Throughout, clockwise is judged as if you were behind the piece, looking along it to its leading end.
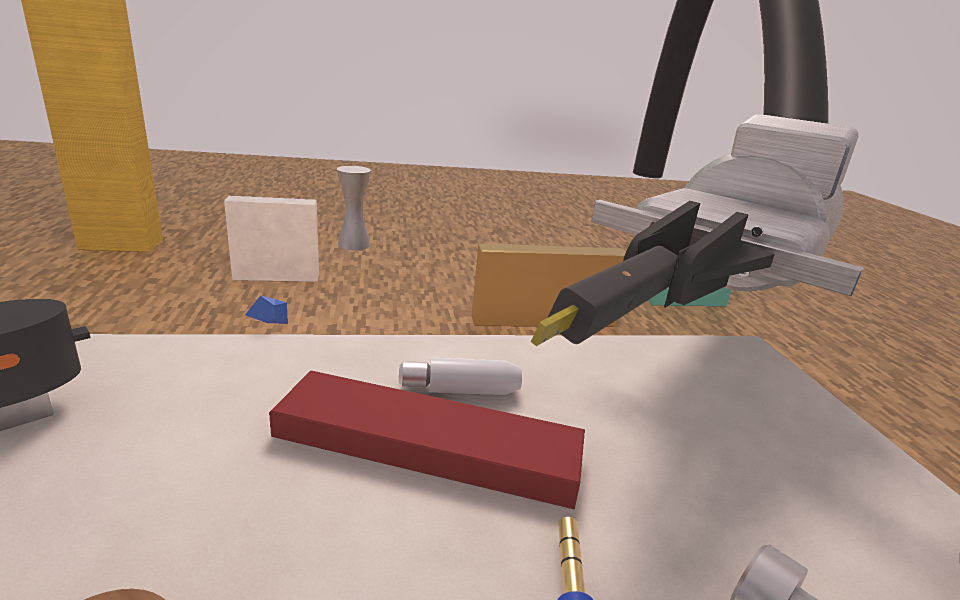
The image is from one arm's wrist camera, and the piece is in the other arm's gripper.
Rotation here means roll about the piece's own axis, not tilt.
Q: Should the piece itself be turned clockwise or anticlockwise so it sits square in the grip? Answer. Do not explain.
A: Clockwise
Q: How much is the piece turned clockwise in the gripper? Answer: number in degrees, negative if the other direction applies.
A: -15
